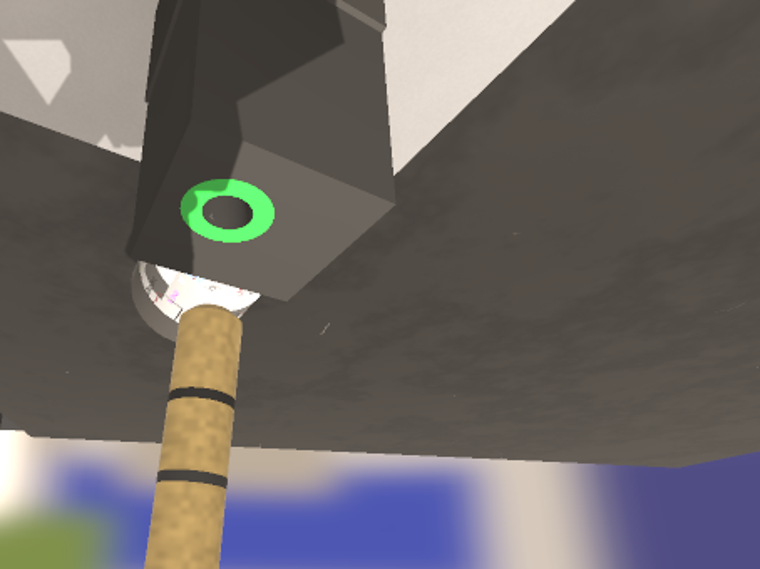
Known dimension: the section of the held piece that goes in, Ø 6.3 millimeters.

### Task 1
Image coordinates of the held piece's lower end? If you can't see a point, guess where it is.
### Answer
(212, 314)
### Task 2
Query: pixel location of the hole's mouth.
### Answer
(227, 213)
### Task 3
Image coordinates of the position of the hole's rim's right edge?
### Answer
(253, 215)
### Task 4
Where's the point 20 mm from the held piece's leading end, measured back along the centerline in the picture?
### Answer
(188, 515)
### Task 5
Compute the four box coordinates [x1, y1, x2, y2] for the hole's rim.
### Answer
[201, 195, 253, 229]
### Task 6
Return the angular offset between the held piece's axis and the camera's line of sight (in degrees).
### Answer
63 deg
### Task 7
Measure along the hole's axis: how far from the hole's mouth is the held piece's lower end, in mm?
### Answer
21.6 mm
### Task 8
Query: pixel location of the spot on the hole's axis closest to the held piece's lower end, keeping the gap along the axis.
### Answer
(220, 358)
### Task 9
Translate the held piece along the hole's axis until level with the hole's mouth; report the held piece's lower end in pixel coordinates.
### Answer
(221, 147)
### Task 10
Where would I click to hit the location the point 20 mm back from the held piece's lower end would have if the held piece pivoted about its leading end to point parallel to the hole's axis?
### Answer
(200, 515)
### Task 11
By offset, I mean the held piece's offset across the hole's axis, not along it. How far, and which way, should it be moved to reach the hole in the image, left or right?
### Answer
1.2 mm right
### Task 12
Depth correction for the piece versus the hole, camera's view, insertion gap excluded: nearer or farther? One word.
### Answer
farther
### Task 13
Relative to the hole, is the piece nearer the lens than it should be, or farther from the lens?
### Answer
Nearer
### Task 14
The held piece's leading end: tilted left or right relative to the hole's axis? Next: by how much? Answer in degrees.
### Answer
Right, 3 deg
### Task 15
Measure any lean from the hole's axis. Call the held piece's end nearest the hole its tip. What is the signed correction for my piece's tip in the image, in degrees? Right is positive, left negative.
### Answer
-3°
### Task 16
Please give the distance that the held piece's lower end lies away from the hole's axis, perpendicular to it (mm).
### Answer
11.3 mm
